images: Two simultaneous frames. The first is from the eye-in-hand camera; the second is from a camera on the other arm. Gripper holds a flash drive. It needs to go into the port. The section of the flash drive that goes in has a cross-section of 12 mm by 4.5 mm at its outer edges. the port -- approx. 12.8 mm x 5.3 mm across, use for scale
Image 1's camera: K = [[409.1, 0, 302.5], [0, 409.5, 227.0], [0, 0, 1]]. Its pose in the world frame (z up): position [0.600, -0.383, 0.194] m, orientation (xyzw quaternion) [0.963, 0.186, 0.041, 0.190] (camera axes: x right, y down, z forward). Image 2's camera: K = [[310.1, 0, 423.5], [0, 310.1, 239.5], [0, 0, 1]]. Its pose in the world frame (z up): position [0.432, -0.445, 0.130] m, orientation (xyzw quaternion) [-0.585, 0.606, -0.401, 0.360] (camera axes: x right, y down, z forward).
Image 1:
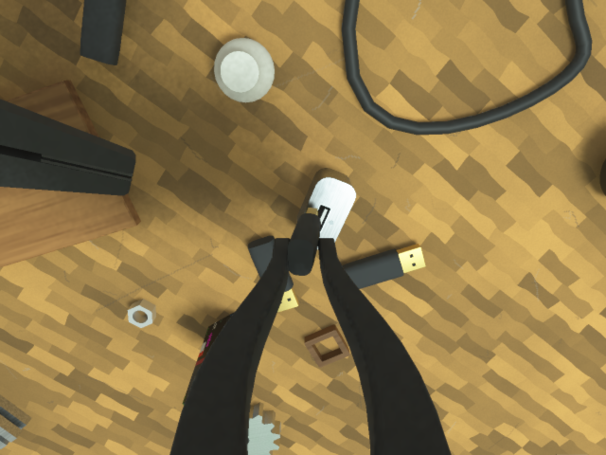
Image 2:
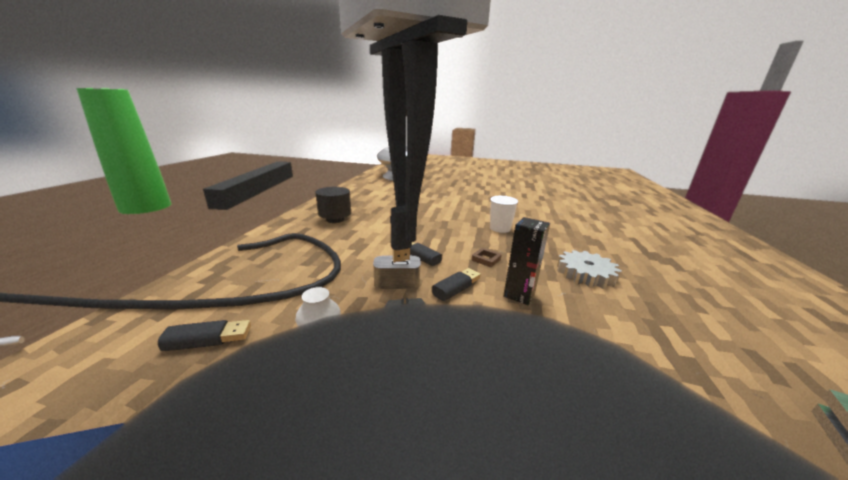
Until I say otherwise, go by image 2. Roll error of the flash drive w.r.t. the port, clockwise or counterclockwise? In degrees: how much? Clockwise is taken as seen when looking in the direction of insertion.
Counterclockwise, 19°
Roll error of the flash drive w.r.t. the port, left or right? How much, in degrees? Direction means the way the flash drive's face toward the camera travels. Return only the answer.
Right, 19°
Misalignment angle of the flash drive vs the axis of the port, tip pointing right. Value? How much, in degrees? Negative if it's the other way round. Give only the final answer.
0
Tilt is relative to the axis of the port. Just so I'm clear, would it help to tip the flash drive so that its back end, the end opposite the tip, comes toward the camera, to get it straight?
No
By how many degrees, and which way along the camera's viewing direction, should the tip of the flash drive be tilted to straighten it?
8° toward the camera
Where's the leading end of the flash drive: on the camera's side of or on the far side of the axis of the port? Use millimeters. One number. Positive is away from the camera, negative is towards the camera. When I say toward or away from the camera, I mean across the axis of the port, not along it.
-4.0
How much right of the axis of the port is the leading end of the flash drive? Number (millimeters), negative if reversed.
0.7
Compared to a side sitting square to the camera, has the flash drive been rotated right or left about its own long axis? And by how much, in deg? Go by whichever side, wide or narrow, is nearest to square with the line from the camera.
Unclear from this view: probably between 3° left and 25° right. A closer look or another angle would help.
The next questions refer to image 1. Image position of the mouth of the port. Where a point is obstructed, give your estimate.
(320, 218)
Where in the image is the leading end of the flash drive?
(312, 220)
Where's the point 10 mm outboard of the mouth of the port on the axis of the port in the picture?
(321, 226)
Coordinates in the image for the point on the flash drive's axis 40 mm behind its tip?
(300, 256)
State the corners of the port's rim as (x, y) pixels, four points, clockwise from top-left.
(320, 204), (331, 208), (320, 232), (309, 228)
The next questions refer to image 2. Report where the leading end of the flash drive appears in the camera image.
(401, 259)
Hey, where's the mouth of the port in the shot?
(400, 262)
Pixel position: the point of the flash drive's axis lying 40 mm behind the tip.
(401, 210)
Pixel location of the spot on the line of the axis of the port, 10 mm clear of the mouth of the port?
(400, 250)
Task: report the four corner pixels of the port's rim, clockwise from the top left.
(391, 260), (408, 260), (408, 264), (391, 264)
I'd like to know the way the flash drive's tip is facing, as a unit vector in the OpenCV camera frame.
[-0.05, 0.84, 0.54]
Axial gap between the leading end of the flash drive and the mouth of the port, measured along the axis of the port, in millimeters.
4.4 mm
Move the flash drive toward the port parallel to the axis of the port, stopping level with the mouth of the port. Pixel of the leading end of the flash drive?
(401, 265)
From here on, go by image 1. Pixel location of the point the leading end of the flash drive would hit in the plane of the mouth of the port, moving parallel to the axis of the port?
(311, 216)
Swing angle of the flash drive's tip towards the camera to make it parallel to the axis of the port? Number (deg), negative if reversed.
3
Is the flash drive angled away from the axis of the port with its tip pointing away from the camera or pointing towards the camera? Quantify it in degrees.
Away, 3°
